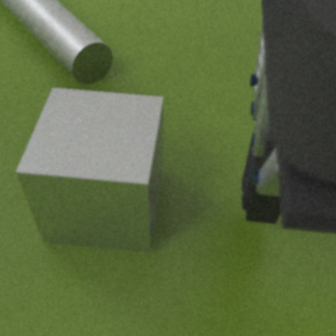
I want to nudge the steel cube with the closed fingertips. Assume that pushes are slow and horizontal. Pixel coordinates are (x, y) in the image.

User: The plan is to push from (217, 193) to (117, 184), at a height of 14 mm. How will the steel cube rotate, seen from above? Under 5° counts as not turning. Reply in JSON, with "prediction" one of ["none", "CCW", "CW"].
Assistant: {"prediction": "none"}
